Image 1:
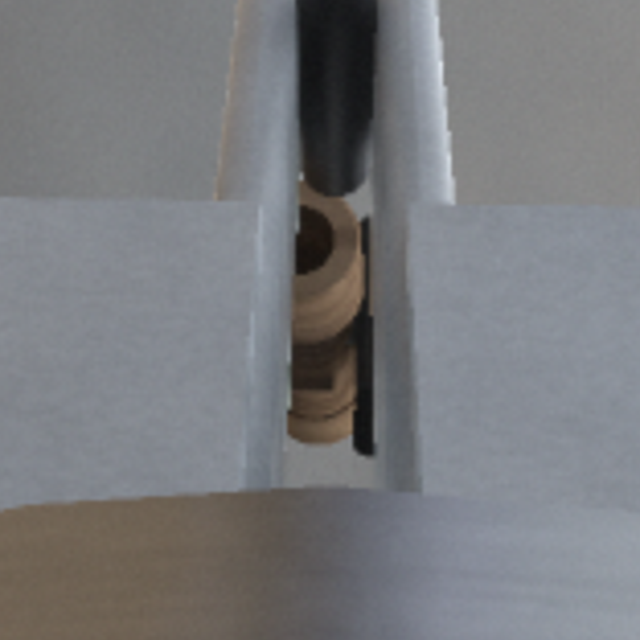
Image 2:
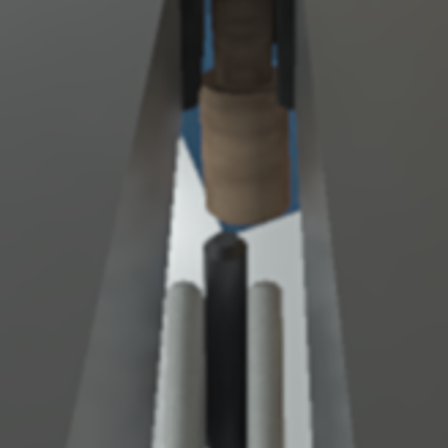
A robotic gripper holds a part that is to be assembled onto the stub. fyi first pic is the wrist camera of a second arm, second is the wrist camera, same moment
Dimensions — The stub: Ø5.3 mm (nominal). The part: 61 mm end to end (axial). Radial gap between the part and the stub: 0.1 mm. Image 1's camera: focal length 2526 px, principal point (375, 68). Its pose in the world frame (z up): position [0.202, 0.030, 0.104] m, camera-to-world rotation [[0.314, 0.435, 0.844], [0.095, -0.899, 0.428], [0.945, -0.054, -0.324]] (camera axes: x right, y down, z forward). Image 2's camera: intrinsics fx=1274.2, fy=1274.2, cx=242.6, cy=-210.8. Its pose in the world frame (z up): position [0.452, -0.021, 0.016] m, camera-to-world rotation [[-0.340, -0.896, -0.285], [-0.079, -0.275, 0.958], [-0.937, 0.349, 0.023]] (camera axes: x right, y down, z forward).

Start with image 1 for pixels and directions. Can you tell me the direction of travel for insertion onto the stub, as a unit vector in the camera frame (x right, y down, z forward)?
[0.02, -0.43, -0.90]
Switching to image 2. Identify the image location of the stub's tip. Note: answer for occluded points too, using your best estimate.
(225, 238)
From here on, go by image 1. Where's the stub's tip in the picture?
(334, 170)
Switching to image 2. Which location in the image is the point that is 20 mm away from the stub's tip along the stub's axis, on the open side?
(223, 81)
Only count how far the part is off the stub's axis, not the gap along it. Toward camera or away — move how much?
3.2 mm away from the camera.
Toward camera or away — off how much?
3.2 mm toward the camera.
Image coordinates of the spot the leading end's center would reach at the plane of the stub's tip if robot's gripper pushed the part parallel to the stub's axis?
(248, 255)
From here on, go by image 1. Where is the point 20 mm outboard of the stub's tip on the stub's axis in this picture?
(333, 265)
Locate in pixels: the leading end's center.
(298, 239)
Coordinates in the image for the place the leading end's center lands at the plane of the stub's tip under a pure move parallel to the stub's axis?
(298, 208)
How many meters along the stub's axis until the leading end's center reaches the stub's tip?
0.0065 m
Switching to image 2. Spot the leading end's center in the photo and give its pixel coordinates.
(248, 205)
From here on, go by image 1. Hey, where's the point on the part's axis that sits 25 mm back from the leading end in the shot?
(308, 313)
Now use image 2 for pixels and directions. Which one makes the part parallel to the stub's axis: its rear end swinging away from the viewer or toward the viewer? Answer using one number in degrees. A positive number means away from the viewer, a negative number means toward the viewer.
-7
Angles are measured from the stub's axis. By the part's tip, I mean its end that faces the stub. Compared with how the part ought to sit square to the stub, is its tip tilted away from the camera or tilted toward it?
Toward it
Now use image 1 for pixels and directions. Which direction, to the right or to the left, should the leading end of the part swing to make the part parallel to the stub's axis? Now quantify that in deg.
1° right
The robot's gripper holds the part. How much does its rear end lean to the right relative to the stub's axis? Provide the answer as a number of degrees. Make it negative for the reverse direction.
1
